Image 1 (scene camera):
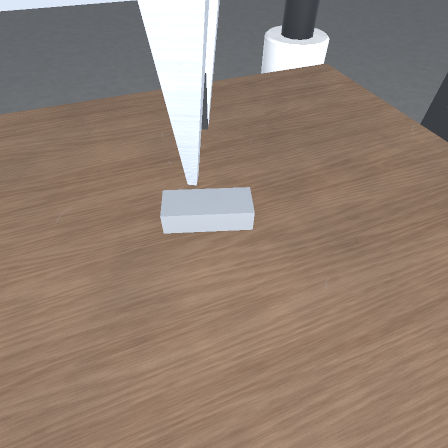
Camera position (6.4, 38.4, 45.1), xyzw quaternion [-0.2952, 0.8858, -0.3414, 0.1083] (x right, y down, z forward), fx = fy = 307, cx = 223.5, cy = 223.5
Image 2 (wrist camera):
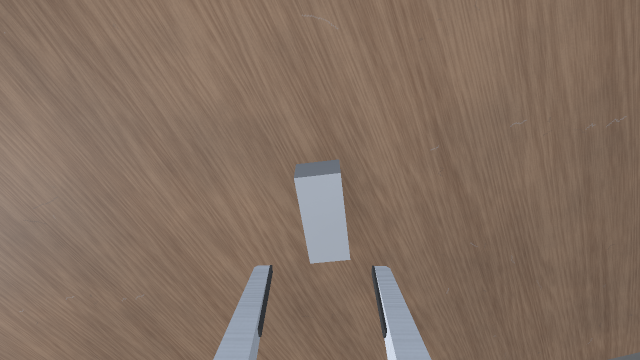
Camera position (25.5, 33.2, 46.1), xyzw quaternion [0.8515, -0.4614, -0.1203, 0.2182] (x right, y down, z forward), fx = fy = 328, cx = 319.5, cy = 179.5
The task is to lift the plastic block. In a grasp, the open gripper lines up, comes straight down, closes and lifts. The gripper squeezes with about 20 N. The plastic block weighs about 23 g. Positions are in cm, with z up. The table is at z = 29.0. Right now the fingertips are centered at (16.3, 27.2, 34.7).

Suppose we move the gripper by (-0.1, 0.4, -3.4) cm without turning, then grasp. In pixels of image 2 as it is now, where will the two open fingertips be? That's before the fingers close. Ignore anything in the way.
(273, 222) and (356, 223)

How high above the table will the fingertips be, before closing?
2.3 cm

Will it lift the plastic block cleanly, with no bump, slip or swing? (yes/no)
no

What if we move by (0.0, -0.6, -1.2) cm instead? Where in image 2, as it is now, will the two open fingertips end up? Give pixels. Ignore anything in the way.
(285, 255) and (377, 256)

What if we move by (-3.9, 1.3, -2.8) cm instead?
(225, 265) and (305, 266)

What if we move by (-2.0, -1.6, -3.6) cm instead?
(287, 257) and (364, 257)

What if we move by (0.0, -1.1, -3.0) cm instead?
(297, 237) and (380, 238)

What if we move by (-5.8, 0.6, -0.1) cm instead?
(210, 329) and (295, 330)

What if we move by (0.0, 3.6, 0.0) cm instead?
(200, 234) and (305, 235)

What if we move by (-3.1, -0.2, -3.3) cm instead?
(256, 261) and (334, 262)

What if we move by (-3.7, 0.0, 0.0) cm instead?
(237, 313) and (327, 314)
